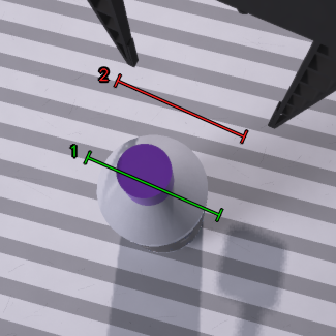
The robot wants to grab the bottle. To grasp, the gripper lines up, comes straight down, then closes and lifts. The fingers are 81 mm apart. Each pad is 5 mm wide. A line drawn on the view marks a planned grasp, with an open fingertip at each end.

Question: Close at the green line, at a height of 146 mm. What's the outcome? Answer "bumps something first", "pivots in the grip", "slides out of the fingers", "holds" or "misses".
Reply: holds
